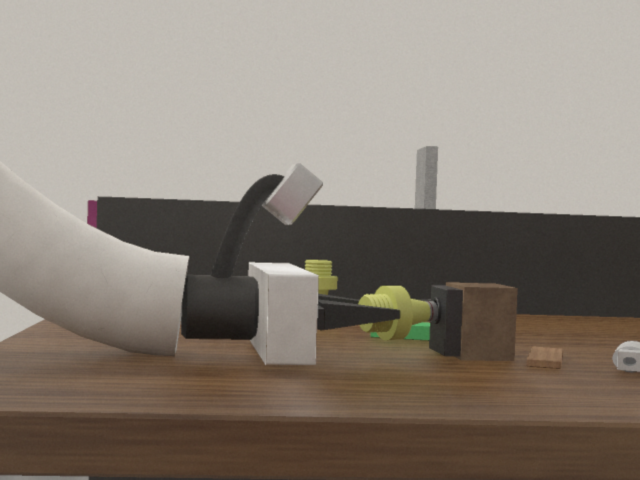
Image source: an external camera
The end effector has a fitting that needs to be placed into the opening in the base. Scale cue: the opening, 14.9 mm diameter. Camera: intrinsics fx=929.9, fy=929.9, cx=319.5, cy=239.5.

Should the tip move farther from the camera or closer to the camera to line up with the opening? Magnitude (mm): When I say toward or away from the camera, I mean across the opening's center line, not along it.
Can't tell exactly from this view: probably between 2.0 mm closer and 9.0 mm farther. I'd look again from closer, or from another side.
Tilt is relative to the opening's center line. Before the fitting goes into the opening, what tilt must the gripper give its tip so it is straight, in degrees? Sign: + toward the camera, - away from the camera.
+15°
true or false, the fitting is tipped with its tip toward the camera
false
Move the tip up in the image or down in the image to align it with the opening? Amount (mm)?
Up, 0.6 mm
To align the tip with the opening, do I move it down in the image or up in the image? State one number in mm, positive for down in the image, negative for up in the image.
-0.6
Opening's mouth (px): (434, 310)
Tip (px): (433, 311)
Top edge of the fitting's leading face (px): (432, 301)
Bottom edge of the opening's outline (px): (434, 320)
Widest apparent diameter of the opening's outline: 21 px
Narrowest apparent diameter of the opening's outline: 6 px
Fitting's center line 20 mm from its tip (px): (408, 312)
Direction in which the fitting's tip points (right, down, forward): [0.91, 0.00, 0.42]
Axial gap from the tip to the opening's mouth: 1.9 mm
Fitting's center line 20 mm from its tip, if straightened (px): (405, 310)
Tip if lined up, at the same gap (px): (432, 310)
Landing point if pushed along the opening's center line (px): (435, 311)
